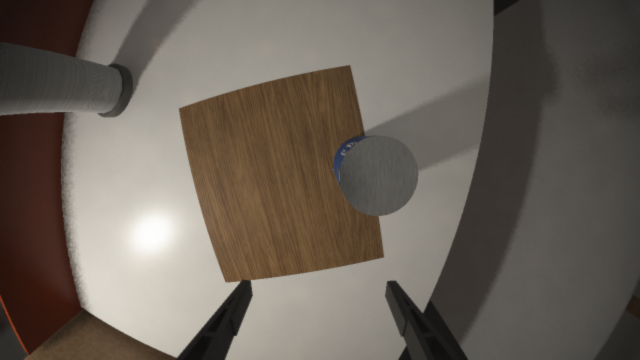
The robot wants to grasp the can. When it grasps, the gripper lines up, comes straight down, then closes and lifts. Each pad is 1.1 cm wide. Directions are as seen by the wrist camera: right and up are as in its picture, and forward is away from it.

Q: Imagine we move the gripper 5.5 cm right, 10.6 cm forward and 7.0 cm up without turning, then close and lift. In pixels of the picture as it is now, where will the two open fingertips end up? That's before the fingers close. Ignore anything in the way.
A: (334, 175) and (413, 176)

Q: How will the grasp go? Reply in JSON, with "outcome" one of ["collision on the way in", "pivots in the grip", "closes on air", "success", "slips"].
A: {"outcome": "success"}
